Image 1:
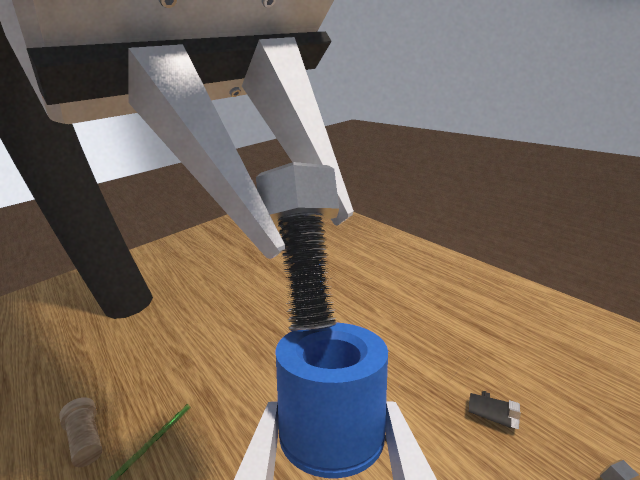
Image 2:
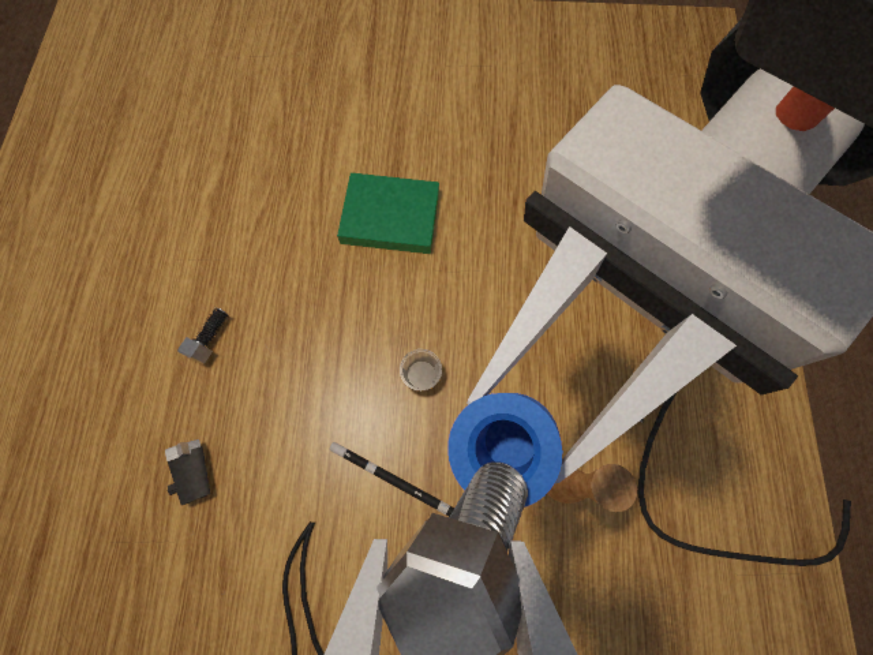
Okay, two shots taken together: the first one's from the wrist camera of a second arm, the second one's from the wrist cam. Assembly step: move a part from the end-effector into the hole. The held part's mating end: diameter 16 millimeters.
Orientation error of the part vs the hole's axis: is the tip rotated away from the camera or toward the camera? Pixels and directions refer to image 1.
toward
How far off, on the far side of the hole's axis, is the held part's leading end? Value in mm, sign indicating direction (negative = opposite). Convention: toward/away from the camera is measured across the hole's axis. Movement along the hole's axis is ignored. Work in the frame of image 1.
8
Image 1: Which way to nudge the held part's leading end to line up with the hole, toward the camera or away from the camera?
toward
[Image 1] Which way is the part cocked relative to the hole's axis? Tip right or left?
right
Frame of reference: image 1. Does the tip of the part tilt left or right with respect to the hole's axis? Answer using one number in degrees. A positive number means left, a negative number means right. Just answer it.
-6.1
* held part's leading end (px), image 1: [312, 327]
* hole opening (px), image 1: [331, 347]
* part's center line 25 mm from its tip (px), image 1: [304, 249]
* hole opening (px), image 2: [503, 450]
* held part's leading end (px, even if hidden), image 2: [500, 486]
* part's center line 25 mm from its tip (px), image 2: [475, 540]
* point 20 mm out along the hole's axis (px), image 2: [495, 460]
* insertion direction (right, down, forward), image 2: [0.23, 0.13, 0.96]
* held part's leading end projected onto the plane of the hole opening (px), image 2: [501, 484]
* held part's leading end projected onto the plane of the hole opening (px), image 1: [312, 335]
